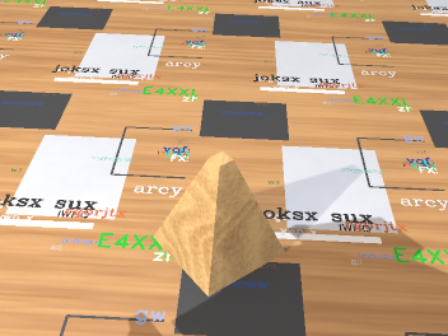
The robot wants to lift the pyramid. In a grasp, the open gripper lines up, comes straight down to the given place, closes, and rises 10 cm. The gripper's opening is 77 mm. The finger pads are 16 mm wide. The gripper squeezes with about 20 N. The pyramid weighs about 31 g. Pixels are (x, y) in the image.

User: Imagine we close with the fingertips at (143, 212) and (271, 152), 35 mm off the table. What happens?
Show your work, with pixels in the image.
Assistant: Way in: clear.
The fingers overlap it by 20 mm from their tips.
Width at the pads: 21 mm
Once gripped, the pads press on it about 20° from head-on.
Weight: about 31 g
Center of mass: (219, 222), 6 mm horizontally from the middle of where it's gripped
The pads can hold that.
Answer: It's held firmly, and lifts cleanly.
